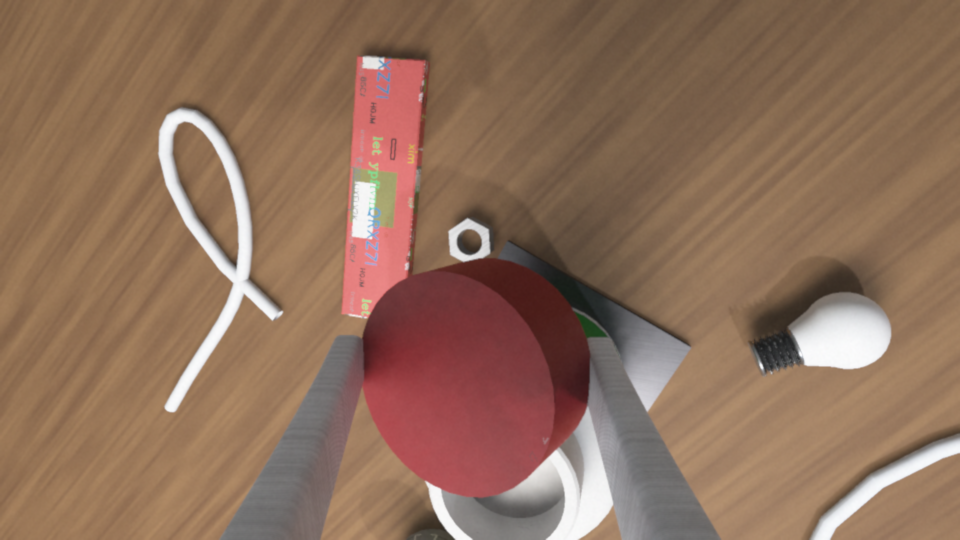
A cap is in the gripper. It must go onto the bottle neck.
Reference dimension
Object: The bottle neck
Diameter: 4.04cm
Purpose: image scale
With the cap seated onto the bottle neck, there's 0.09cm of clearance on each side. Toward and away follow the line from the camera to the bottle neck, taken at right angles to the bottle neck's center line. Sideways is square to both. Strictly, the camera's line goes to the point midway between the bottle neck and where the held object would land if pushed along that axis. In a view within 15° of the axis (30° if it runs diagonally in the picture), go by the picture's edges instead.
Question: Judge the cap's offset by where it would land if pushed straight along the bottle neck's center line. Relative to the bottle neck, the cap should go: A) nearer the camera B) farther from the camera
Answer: B
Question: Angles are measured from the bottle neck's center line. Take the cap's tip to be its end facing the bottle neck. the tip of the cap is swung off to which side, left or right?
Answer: right
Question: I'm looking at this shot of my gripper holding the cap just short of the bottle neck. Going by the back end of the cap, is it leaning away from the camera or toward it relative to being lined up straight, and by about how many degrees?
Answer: Away from the camera, 8°
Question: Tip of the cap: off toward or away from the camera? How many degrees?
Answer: Toward, 8°
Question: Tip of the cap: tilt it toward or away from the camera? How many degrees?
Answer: Away, 8°
